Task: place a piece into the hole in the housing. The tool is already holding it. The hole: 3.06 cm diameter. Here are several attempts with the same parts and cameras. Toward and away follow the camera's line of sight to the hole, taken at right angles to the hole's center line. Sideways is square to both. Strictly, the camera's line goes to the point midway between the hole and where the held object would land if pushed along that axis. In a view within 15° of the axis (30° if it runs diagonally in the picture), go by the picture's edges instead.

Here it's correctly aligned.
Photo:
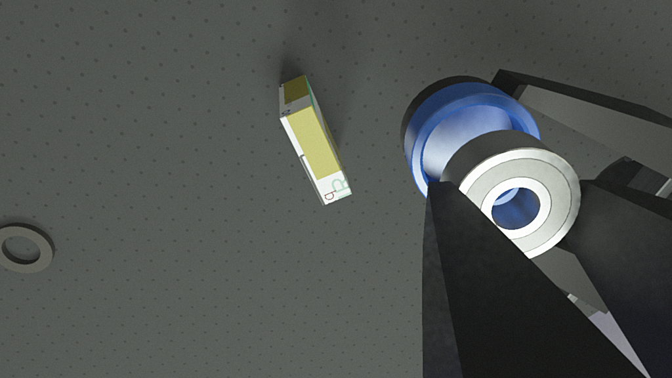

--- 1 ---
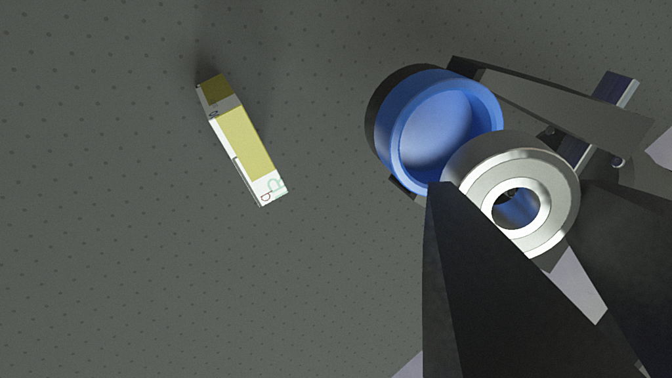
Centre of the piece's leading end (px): x=497, y=185
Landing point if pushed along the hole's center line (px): x=447, y=149
